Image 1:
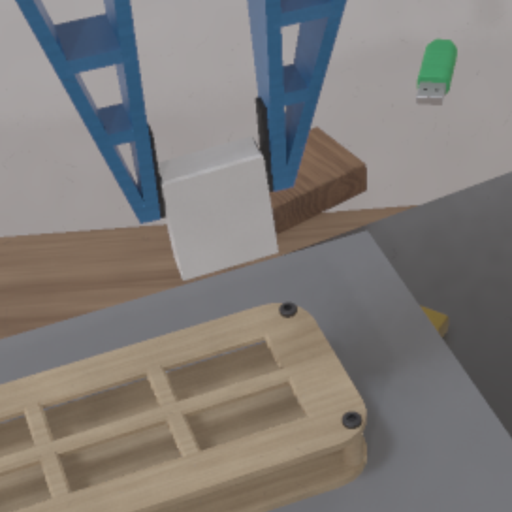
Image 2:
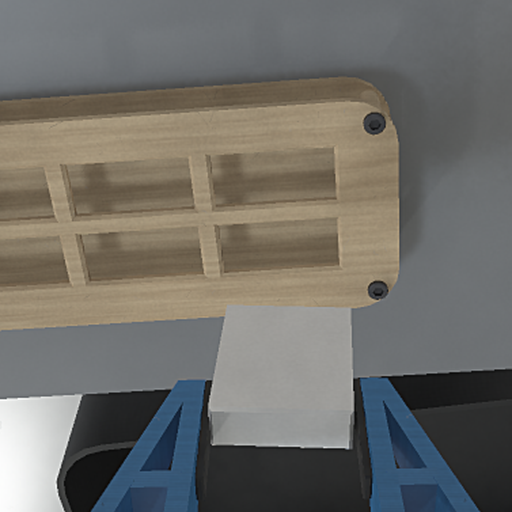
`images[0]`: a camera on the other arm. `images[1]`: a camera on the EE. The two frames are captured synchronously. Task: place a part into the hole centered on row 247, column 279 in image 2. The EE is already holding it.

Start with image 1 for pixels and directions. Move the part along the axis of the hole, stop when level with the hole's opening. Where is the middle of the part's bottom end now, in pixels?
(242, 386)
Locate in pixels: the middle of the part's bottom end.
(226, 257)
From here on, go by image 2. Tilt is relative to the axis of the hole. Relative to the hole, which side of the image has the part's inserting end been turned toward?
Right
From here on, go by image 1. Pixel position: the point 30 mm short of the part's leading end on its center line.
(207, 159)
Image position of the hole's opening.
(245, 413)
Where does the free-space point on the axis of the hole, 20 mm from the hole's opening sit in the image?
(238, 358)
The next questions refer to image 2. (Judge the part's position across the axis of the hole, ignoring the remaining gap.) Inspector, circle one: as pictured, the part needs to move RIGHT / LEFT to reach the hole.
Left
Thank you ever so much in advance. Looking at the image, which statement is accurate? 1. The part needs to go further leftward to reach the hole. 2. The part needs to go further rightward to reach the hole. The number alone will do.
1
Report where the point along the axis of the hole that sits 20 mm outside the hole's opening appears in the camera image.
(279, 292)
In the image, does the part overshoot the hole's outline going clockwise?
Yes.
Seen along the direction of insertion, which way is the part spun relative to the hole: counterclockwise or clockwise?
It's spun clockwise.
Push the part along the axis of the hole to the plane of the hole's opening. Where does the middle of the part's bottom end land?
(286, 213)
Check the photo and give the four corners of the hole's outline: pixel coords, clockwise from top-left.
(217, 227), (337, 219), (339, 267), (223, 274)
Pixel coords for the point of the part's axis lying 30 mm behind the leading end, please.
(280, 429)
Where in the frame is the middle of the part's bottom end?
(288, 322)
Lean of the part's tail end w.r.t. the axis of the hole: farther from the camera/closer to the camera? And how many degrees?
farther, 1 degree
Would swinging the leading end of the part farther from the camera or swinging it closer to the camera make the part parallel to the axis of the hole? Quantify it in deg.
farther, 1 degree
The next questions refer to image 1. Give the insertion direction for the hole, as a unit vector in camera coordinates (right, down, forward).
[0.09, 0.73, 0.67]
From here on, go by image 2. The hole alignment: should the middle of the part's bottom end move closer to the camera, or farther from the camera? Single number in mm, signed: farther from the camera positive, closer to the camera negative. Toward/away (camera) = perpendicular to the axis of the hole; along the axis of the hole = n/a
9.3
